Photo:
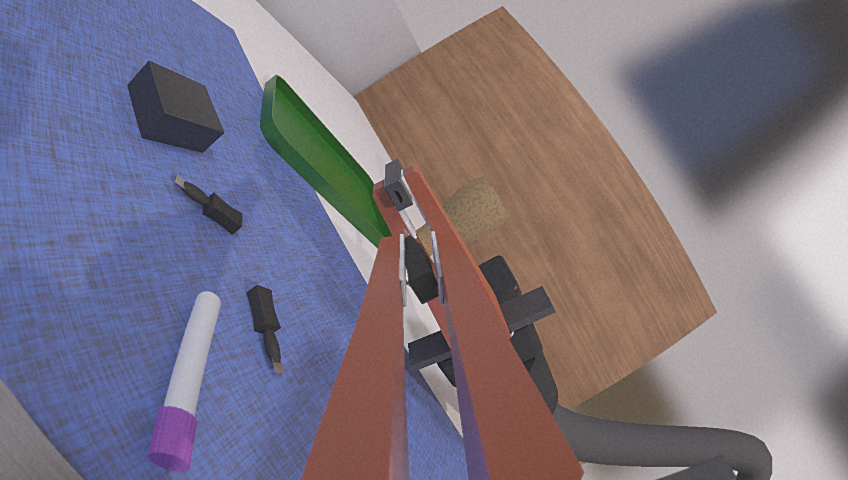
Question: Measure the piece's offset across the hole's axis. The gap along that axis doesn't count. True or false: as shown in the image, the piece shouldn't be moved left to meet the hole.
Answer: False
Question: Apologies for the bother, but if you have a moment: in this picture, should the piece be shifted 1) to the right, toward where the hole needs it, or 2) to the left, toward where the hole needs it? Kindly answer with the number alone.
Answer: 2
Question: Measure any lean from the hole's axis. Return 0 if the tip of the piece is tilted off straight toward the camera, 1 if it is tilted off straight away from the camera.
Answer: 1
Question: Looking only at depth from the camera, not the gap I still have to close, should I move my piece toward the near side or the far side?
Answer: Toward the near side.
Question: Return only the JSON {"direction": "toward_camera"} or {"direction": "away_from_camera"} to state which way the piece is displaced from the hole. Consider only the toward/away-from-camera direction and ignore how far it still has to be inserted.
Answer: {"direction": "away_from_camera"}
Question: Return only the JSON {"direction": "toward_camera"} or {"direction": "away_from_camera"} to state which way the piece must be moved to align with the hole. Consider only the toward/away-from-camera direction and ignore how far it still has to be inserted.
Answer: {"direction": "toward_camera"}
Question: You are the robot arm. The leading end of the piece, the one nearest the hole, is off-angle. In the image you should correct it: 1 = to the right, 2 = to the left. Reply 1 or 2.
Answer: 1
